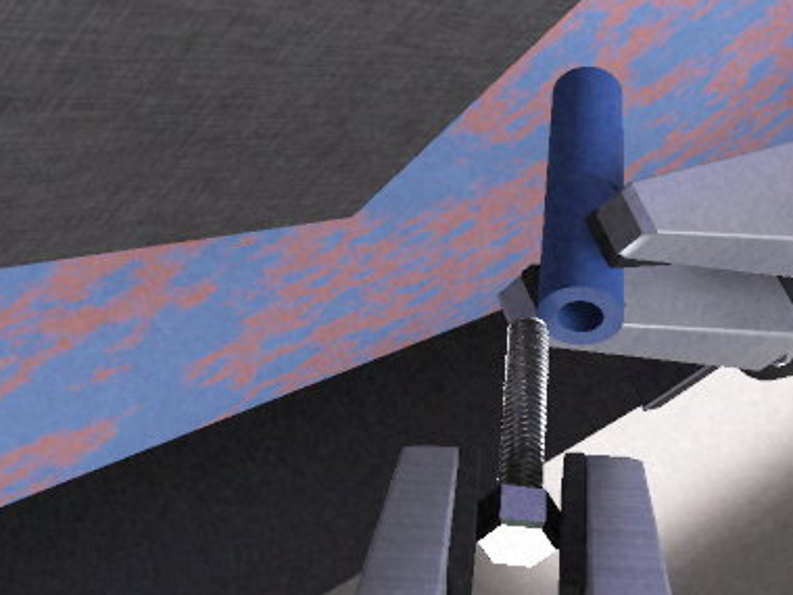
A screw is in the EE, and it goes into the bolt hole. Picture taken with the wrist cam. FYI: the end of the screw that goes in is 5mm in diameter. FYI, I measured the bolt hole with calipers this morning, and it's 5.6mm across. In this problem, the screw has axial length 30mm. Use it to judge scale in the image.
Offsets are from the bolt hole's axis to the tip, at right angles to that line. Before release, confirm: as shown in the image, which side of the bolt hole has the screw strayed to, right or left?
Left
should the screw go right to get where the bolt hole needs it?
yes
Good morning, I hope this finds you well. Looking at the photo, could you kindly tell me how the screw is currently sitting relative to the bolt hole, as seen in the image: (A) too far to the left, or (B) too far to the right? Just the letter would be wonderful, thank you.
A
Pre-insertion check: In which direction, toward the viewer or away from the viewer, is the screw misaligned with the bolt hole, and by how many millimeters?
Away from the viewer, 2.5 mm
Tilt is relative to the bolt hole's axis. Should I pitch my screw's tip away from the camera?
No.
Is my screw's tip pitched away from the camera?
Yes.
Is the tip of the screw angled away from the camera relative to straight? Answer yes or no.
yes
